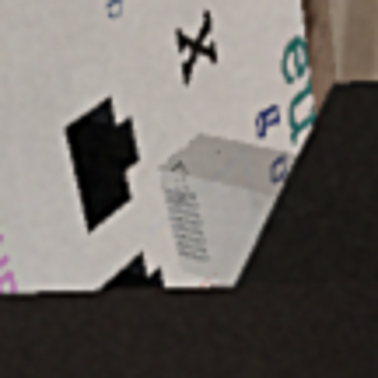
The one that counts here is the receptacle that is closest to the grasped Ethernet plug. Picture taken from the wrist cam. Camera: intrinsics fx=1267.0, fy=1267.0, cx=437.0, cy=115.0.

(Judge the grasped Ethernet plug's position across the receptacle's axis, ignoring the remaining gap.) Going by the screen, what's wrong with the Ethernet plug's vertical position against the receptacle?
It's low
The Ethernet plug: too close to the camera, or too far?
Too far
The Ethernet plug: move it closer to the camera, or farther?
Closer
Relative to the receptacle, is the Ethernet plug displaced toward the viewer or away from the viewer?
Away from the viewer
